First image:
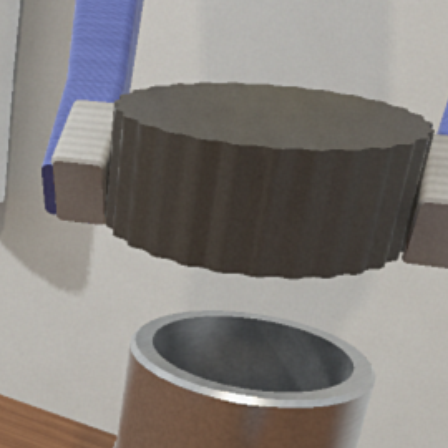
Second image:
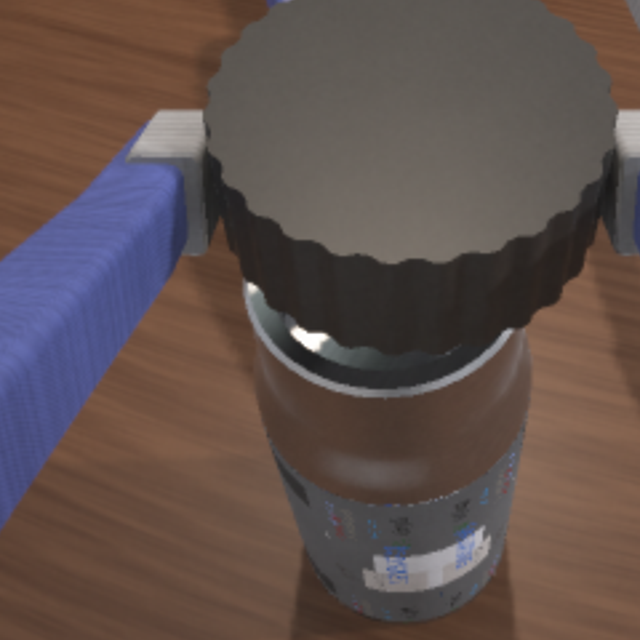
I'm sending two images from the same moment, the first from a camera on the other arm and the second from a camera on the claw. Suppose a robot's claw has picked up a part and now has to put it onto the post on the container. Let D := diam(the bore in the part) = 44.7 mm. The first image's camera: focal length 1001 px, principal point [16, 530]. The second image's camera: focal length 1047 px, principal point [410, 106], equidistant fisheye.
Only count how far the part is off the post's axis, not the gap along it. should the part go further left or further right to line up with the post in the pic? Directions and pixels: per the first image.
further right
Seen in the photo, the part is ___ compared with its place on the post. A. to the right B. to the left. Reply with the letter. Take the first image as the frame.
B
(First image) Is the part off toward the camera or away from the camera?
away from the camera
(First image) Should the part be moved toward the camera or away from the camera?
toward the camera
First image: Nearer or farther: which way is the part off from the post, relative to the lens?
Farther
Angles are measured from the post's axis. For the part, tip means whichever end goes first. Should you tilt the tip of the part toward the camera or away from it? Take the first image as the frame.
toward
